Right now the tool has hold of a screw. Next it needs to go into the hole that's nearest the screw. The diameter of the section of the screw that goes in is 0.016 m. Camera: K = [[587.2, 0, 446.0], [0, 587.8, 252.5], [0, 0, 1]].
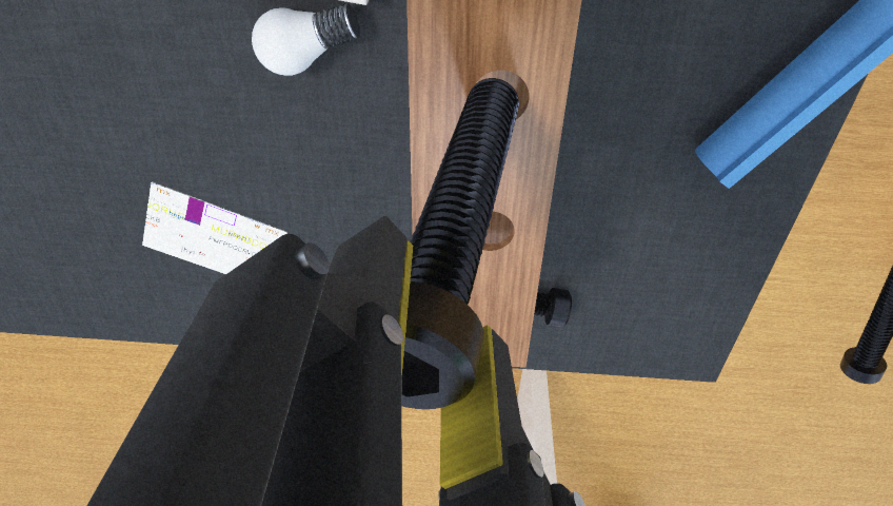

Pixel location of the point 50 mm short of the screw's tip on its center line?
[460, 203]

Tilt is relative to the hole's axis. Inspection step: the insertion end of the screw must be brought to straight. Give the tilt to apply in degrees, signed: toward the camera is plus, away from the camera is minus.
-4°

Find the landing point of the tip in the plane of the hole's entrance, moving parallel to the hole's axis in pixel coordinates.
[493, 99]

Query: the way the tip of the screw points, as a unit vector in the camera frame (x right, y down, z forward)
[0.22, -0.67, 0.71]

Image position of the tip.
[493, 101]

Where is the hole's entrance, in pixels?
[500, 98]

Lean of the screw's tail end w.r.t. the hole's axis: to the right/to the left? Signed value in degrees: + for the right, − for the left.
-9

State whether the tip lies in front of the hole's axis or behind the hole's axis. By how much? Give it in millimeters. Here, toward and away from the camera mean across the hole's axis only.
0 mm

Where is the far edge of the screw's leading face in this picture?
[494, 122]

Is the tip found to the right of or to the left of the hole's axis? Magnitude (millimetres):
Left, 2 mm

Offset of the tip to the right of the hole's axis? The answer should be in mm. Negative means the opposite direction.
-2

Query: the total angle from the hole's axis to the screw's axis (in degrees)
10°
